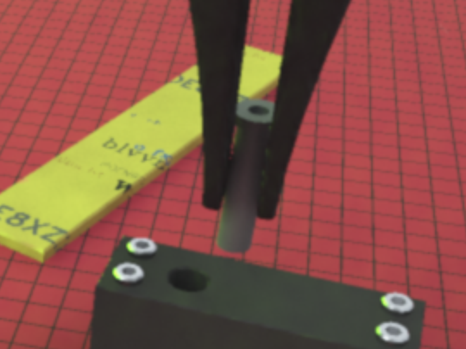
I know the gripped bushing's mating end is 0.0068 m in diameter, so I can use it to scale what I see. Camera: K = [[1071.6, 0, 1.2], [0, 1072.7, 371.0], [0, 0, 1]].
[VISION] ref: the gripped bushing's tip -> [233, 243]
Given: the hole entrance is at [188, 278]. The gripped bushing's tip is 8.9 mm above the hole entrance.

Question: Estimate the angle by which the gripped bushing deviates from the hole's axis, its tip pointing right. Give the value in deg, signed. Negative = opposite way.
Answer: 0.0
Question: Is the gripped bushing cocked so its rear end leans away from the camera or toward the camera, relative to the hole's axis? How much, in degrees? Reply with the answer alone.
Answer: 0.0 deg
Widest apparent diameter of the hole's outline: 41 px
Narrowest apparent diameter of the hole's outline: 23 px
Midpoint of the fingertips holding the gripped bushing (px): [241, 199]
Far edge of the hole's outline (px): [190, 267]
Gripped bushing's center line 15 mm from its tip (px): [246, 177]
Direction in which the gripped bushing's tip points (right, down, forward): [-0.02, 0.76, 0.64]
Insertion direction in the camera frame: [-0.02, 0.76, 0.64]
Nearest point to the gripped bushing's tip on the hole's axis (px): [194, 242]
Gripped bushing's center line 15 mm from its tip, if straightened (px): [246, 177]
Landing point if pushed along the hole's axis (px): [226, 280]
